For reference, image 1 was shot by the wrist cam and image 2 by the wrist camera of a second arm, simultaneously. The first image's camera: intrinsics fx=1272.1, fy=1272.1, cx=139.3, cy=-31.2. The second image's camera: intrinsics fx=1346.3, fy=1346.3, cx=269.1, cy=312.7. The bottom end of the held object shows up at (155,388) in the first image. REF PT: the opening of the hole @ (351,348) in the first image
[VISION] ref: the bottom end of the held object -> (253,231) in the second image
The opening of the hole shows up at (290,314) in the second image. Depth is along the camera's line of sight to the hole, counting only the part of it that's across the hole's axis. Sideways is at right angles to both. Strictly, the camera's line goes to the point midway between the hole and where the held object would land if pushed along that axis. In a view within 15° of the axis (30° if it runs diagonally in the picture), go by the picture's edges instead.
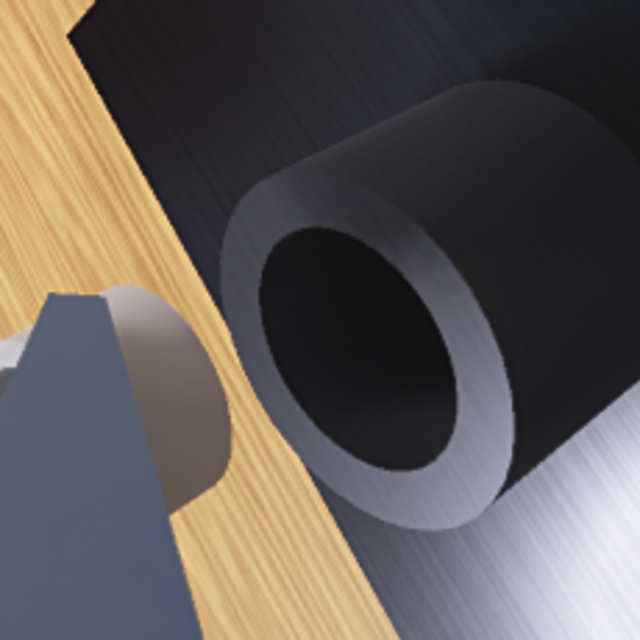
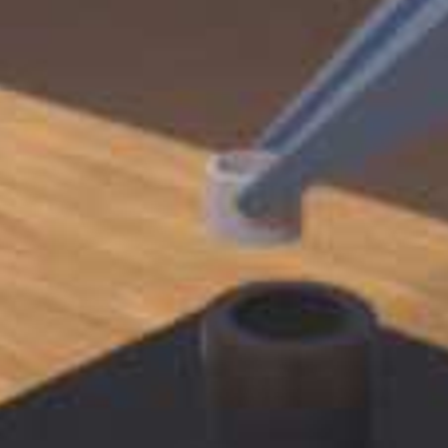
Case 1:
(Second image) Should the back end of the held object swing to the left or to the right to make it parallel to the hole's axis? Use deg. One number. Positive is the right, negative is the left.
-1
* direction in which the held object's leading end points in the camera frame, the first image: [0.74, -0.21, 0.64]
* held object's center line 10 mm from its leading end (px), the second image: (254,186)
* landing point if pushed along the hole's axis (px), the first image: (292,308)
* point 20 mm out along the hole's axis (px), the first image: (212,437)
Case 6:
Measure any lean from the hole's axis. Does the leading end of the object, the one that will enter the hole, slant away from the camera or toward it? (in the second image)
toward
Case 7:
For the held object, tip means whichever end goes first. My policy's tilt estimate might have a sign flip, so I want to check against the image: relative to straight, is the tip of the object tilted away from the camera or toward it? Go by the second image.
The tip is tilted toward the camera.
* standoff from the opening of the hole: 19.9 mm
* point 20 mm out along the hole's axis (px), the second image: (291,231)
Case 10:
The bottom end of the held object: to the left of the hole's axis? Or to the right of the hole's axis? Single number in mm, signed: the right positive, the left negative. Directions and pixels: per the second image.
-8.4
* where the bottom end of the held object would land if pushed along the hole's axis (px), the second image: (252,313)
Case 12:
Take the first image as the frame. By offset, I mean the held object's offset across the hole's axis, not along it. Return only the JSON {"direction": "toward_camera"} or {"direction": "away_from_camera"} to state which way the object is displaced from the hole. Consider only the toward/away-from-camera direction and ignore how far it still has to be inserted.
{"direction": "away_from_camera"}
